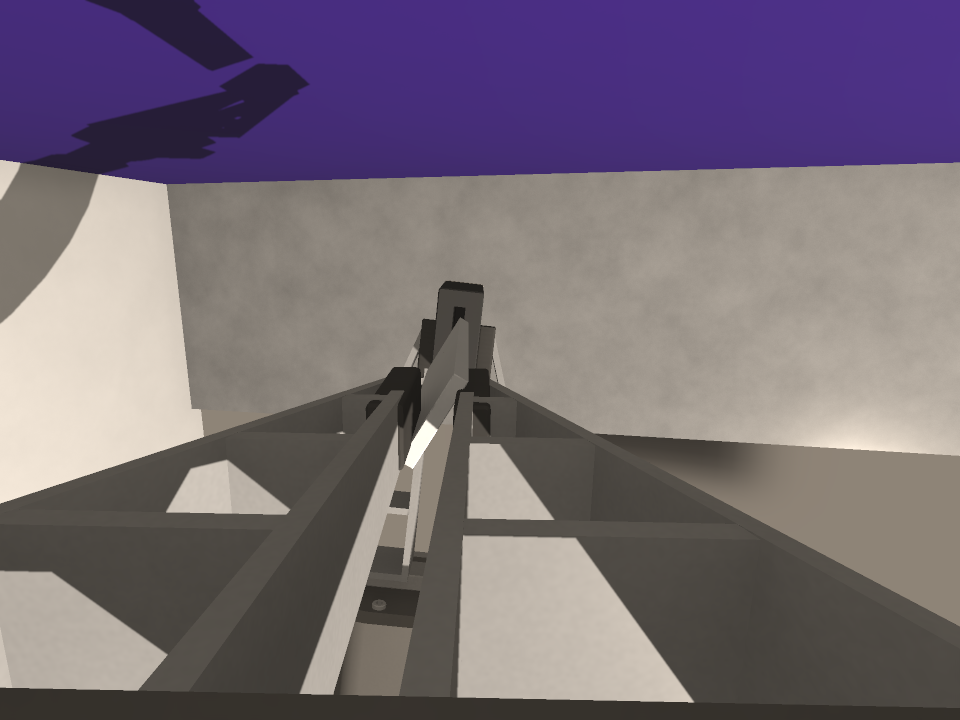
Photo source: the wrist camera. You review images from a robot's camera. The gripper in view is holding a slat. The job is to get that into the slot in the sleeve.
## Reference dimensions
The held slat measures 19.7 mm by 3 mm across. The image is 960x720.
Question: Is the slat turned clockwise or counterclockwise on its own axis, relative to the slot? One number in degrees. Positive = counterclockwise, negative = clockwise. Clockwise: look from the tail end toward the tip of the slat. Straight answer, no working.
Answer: -25
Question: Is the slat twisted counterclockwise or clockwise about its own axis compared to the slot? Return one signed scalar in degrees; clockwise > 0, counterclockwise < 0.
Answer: +25
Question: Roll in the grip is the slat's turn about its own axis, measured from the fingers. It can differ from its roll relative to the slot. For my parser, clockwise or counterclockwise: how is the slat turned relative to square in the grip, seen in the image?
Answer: clockwise
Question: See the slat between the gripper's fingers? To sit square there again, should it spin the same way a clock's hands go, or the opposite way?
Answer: It should spin the opposite way to a clock's hands, by 31°.
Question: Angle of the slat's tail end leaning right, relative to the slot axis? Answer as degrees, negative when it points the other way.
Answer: +1
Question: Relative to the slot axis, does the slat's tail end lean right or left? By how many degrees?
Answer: Right, 1°
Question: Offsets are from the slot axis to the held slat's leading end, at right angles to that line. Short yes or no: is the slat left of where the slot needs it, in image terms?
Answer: Yes
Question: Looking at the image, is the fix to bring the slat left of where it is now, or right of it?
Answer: The fix is to bring it right.
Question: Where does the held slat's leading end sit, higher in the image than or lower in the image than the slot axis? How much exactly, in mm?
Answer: Higher, 0.2 mm
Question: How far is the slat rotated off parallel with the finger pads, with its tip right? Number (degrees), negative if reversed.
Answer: -1
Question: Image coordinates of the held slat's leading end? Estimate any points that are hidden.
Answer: [447, 346]
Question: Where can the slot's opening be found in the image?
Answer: [456, 337]
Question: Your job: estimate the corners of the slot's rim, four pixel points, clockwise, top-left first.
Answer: [453, 306], [465, 307], [459, 367], [447, 365]
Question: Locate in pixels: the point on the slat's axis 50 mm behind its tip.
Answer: [438, 392]
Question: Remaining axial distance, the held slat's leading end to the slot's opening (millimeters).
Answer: Can't tell exactly when looking along the axis: about 3 to 23 mm. A side view would help.
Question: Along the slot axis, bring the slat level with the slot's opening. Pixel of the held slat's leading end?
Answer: [450, 336]
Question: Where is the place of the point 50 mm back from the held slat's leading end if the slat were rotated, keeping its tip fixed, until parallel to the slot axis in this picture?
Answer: [434, 392]
